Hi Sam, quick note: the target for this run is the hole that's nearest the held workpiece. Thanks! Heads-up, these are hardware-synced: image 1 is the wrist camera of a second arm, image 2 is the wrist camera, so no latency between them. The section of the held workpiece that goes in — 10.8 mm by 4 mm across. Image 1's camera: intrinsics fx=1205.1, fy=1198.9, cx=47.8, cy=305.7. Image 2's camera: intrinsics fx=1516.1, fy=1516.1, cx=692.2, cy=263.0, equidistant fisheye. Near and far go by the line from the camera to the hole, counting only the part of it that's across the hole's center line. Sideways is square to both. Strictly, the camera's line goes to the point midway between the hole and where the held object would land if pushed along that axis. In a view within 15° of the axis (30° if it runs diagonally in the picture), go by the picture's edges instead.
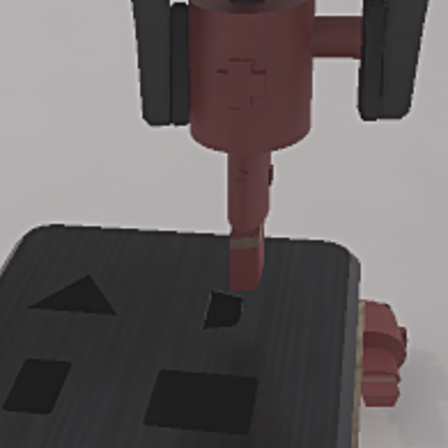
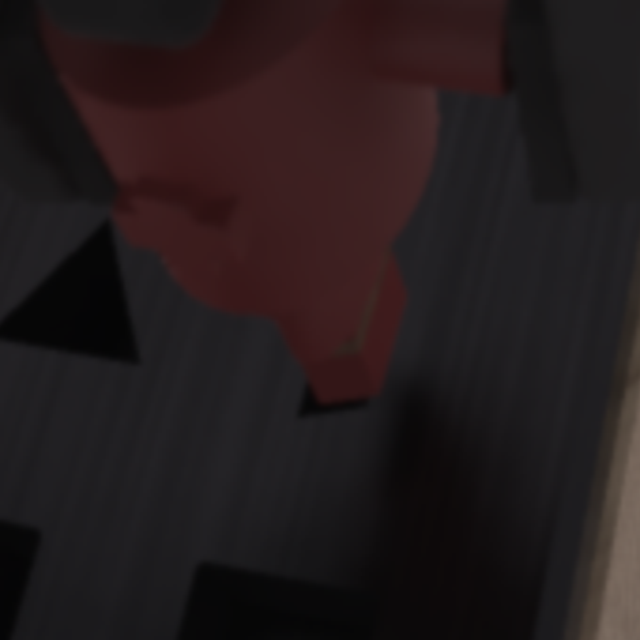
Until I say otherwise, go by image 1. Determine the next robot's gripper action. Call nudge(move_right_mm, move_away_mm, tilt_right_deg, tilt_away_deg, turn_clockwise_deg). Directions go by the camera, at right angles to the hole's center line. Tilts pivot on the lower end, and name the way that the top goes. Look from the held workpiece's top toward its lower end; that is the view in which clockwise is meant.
nudge(-3.5, 3.1, 1, -1, -1)
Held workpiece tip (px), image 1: [247, 276]
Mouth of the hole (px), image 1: [224, 309]
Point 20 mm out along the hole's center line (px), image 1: [226, 194]
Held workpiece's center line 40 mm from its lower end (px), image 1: [251, 17]
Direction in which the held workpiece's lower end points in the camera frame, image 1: [0.07, 0.88, 0.47]
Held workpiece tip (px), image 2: [367, 343]
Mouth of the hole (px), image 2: [347, 349]
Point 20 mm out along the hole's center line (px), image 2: [292, 216]
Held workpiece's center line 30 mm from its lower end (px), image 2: [270, 94]
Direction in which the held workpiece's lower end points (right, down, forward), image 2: [0.00, 0.50, 0.86]
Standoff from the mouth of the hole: 7.7 mm
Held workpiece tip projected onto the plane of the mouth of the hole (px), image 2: [385, 387]
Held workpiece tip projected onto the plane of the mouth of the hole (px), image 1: [246, 320]
